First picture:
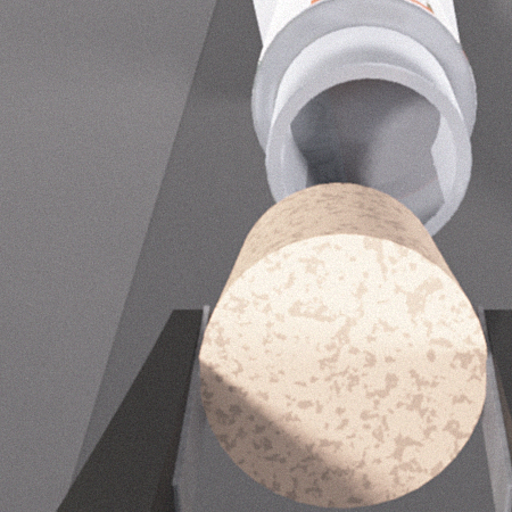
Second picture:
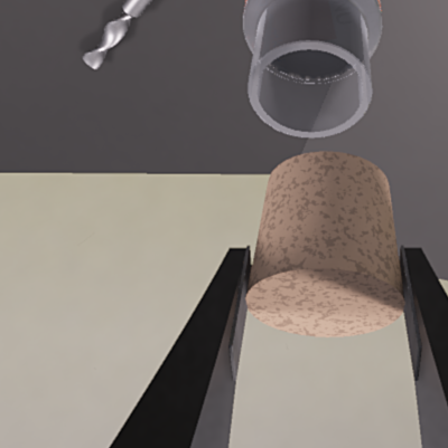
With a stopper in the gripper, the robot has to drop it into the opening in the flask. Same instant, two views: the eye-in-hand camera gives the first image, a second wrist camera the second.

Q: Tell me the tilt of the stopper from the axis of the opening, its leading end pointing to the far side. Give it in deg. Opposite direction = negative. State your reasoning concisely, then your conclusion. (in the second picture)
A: Leading end at [328, 189]
30 mm back along its center line: [325, 297]
If it were straight, that would be at [328, 289]
The difference has a component of 8.4 px to the far side
At about 2.43 px/mm, that's 8.4 / 2.43 = 3.5 mm
Its rear end leans asin(3.5 / 30) = 7° that way, so its leading end points to the near side
Answer: -7
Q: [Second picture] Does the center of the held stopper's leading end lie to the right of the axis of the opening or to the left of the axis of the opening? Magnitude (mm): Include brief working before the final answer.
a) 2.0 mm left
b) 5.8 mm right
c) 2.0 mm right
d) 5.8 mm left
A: Leading end at [328, 189], opening at [310, 93]
Gap along the axis ≈ 45.0 mm
Pushed straight in, it lands at [328, 84]
Its miss has a component of 17.8 px right
Scale that way ≈ 3.07 px/mm
Offset = 17.8 / 3.07 = 5.8 mm
Answer: b
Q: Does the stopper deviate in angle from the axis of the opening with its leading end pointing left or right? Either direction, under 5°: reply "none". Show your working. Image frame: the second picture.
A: Leading end at [328, 189]
30 mm back along its center line: [325, 297]
If it were straight, that would be at [328, 289]
The difference has a component of 2.5 px left
At about 4.41 px/mm, that's 2.5 / 4.41 = 0.6 mm
Its rear end leans asin(0.6 / 30) = 1° that way, so its leading end points right
Answer: none
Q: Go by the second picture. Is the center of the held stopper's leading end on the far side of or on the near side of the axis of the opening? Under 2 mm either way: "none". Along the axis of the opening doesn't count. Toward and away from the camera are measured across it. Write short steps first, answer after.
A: The second picture: leading end at [328, 189], opening at [310, 93]
The first picture: leading end at [338, 283], opening at [368, 162]
Let g be the gap along the axis, d the offset away from the second picture's camera, and s the offset to the right in the second picture
s ≈ 5.8 mm
In the second picture it looks 25.2 mm out along the axis: 0.63 g + 0.78 d - 0.02 s = 25.2
In the first picture it looks 18.2 mm out along the axis: 0.34 g - 0.93 d - 0.1 s = 18.2
Solving: g = 44.9 mm, d = -3.8 mm
Answer: Near side
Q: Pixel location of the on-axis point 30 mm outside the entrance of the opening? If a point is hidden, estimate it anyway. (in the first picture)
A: [373, 223]
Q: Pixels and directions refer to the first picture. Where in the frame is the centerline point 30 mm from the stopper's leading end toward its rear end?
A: [343, 366]
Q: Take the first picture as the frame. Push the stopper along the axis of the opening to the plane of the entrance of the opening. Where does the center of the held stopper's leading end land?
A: [339, 179]
